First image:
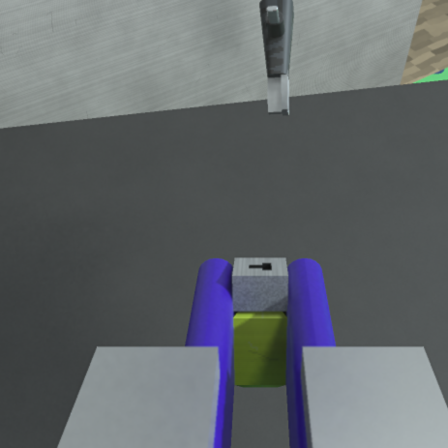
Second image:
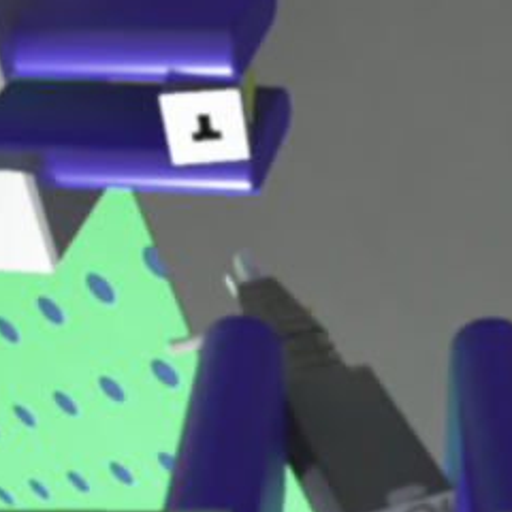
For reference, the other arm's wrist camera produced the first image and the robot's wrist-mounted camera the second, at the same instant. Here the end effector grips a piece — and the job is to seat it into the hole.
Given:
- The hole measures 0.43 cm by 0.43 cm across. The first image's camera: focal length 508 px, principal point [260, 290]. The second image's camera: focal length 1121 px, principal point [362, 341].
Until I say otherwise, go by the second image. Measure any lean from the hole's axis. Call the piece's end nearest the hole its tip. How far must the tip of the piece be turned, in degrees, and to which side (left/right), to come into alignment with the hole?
19.6 degrees, right
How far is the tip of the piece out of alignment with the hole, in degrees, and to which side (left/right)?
19.6 degrees, left
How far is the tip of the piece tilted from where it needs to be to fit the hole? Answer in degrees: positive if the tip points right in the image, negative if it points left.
-19.6°
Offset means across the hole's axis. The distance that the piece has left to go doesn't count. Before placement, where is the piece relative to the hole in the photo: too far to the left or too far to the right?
It's too far to the right.
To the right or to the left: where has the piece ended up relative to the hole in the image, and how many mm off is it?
To the right, 6.3 mm
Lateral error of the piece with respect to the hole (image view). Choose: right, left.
Right
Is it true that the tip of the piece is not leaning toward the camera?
Yes
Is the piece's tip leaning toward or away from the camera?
It's leaning away from the camera.
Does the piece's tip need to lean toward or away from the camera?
It needs to lean toward the camera.
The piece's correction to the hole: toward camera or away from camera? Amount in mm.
Toward camera, 1.8 mm.
